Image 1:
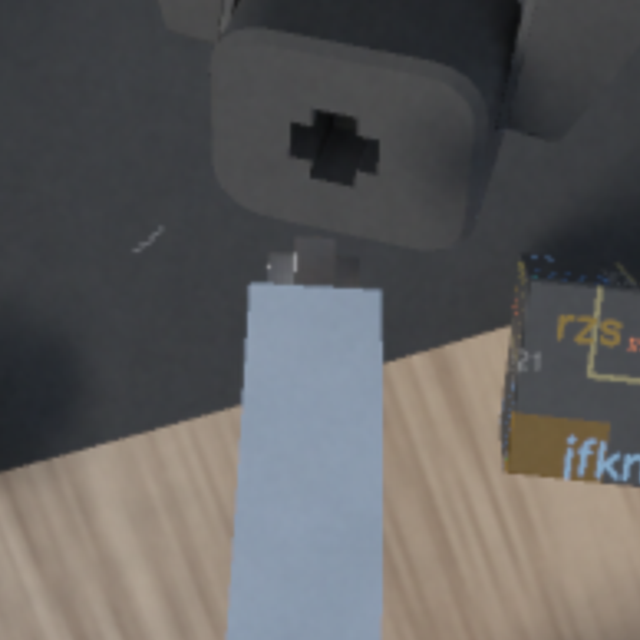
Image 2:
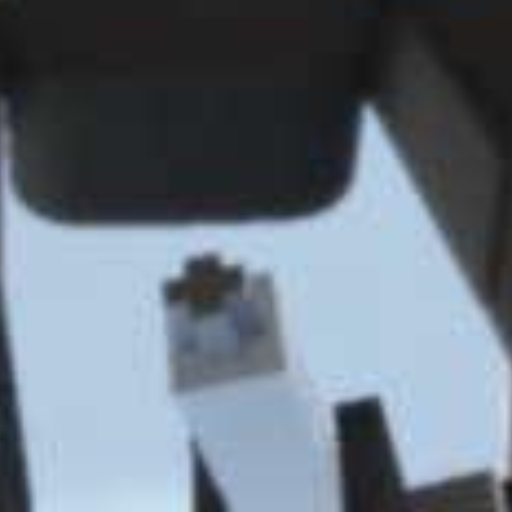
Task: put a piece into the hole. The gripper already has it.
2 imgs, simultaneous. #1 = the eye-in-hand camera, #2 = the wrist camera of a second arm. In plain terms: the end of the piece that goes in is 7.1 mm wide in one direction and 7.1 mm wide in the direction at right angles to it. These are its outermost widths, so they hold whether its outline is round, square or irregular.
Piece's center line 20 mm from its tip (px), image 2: (252, 401)
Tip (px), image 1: (312, 267)
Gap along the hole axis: 16.8 mm
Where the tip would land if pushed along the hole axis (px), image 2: (211, 150)

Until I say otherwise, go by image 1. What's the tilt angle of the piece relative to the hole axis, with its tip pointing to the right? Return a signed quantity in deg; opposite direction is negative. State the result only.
-15
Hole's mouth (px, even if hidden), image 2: (170, 129)
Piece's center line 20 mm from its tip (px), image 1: (306, 471)
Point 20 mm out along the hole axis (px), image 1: (264, 309)
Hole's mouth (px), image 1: (333, 148)

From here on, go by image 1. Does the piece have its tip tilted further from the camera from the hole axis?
Yes

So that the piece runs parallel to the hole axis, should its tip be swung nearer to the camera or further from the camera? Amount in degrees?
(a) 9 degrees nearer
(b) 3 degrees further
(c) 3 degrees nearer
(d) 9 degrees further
c

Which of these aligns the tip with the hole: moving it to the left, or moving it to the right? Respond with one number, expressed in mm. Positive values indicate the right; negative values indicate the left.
-2.2

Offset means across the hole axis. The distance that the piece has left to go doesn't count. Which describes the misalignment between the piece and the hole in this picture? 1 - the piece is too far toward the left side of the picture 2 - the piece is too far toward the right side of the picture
2
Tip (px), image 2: (203, 285)

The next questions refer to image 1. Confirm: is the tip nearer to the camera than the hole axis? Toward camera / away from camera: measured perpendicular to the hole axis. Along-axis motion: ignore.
Yes
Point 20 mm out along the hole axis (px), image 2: (165, 286)
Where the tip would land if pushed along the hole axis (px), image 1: (368, 134)

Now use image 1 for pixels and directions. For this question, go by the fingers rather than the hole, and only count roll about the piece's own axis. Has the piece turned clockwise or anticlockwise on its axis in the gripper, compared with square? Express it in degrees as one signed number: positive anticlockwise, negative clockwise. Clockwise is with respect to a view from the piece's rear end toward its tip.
-3
